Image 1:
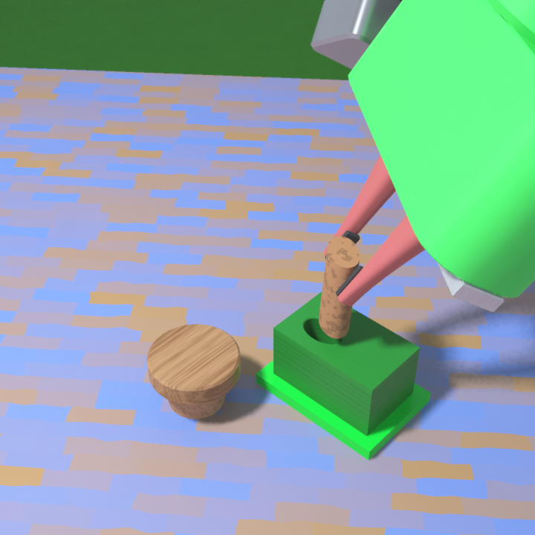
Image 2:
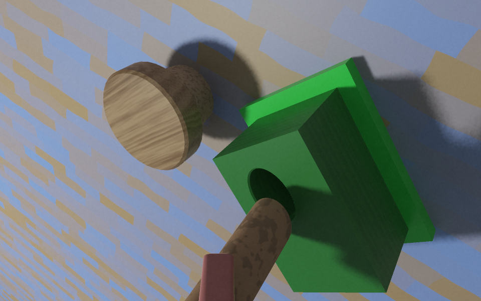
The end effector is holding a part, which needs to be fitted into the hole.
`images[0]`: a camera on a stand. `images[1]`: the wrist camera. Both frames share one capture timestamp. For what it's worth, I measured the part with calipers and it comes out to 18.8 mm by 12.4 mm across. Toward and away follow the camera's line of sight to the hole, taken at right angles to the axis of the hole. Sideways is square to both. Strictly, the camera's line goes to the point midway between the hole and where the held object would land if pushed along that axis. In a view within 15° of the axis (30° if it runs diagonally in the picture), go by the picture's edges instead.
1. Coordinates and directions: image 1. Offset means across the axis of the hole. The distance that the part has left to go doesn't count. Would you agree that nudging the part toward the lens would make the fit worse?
Yes

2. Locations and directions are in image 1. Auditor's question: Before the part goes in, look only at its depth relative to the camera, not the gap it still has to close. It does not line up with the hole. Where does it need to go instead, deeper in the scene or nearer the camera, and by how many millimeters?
Deeper in the scene, 1.8 mm

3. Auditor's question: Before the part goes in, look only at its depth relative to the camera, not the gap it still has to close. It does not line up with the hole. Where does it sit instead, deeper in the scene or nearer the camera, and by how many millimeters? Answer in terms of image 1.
Nearer the camera, 1.8 mm

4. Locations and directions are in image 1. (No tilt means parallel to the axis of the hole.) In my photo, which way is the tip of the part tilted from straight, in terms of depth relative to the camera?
Away from the camera

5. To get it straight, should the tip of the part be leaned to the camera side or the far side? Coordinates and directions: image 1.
Lean it 2° to the camera side.

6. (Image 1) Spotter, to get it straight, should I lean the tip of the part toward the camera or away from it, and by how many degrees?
Toward the camera, 2°

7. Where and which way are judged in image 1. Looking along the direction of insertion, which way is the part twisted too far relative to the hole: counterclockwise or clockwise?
clockwise

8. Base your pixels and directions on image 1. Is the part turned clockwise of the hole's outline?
Yes.

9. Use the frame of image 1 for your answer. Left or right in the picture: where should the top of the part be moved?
Left

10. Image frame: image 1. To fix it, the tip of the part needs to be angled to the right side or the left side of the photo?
It needs to be angled to the right side.

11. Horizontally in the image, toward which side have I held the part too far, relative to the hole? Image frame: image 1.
The right.

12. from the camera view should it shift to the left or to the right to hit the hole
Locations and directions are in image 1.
to the left

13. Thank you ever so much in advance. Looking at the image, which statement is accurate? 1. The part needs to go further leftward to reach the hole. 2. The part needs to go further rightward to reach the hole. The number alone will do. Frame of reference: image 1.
1
